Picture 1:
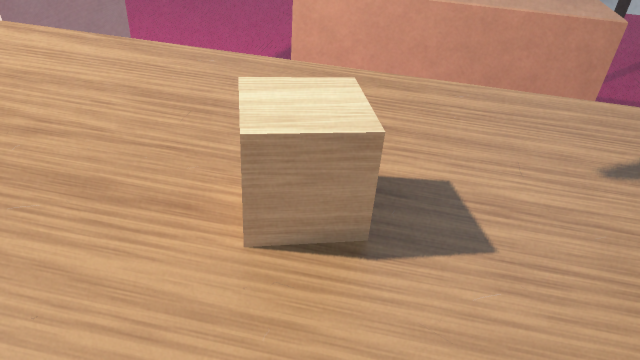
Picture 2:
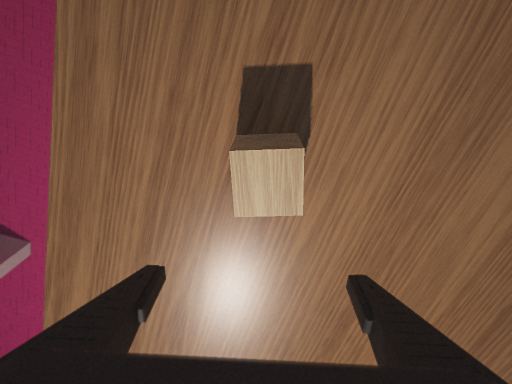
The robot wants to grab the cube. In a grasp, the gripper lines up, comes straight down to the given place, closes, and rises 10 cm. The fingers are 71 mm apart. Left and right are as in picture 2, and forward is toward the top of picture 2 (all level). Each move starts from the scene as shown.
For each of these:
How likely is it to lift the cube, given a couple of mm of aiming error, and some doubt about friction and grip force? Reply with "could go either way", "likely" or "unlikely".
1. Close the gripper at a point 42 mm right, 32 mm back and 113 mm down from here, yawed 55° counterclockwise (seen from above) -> unlikely
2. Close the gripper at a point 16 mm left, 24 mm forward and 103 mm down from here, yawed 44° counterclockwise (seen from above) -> unlikely
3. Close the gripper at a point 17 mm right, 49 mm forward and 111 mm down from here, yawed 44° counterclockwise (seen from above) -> unlikely
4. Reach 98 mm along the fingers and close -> could go either way
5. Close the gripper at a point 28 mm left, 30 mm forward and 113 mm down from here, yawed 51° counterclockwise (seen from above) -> unlikely
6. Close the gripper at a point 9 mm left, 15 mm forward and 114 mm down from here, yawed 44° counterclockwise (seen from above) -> unlikely
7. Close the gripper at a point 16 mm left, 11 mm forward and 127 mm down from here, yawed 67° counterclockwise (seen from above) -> unlikely
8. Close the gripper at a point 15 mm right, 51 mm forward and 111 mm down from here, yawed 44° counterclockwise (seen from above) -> unlikely
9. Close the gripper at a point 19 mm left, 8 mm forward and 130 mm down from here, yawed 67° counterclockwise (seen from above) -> unlikely
